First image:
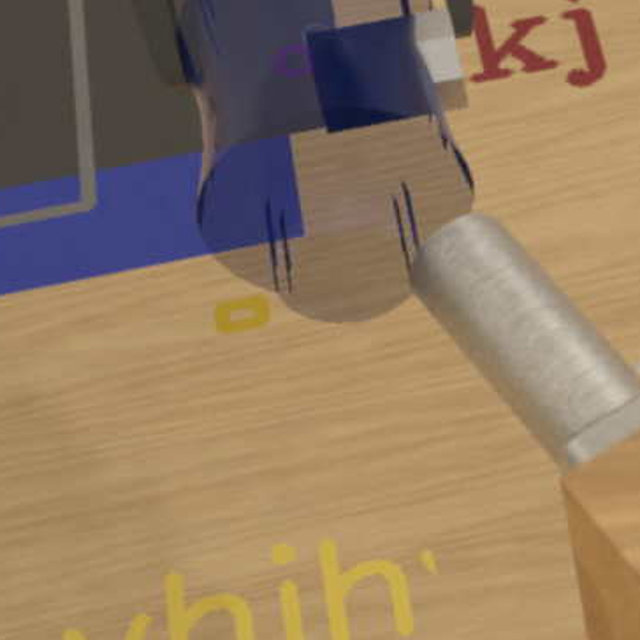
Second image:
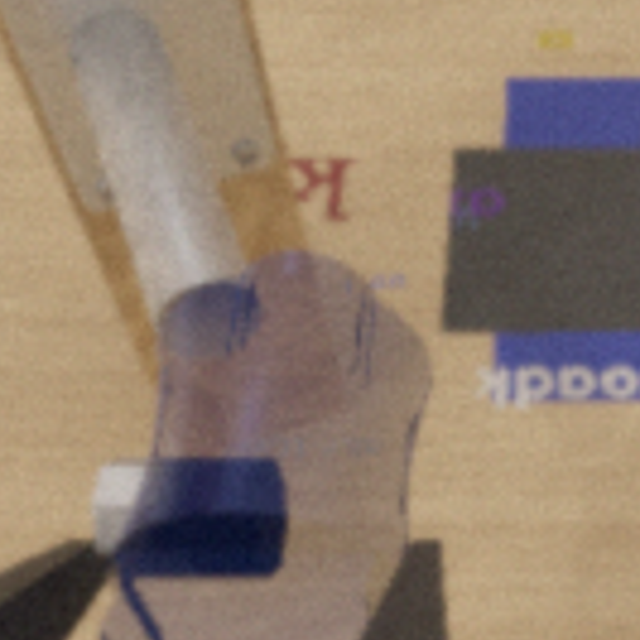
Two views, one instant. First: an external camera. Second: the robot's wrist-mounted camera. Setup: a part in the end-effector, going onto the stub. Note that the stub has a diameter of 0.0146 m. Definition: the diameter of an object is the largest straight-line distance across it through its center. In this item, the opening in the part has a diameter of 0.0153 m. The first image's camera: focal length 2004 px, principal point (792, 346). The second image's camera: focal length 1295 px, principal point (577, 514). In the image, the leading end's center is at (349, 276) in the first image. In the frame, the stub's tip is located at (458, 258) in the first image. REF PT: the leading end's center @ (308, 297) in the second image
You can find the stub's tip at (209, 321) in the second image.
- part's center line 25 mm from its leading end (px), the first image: (326, 138)
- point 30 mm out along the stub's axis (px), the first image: (343, 125)
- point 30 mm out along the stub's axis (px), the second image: (266, 487)
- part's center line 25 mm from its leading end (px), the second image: (285, 446)
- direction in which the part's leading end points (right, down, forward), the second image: [0.00, -0.84, 0.54]
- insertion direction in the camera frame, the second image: [-0.38, -0.77, 0.51]
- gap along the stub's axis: 3.6 mm
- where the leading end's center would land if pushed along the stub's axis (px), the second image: (300, 279)
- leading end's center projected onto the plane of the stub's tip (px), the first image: (364, 294)
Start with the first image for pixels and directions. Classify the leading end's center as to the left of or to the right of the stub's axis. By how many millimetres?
12.1 mm left
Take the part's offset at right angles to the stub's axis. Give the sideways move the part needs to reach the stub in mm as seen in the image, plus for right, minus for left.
+12.1 mm
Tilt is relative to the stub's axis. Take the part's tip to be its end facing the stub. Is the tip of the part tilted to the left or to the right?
The tip is tilted to the left.
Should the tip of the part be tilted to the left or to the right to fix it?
The tip should be tilted to the right.
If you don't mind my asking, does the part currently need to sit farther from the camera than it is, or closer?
farther
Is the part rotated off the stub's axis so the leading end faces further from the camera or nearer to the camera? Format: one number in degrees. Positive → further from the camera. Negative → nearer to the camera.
-7
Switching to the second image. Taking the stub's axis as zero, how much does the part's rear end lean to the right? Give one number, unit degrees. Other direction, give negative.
-23
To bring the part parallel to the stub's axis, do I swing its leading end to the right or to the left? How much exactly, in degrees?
23° left
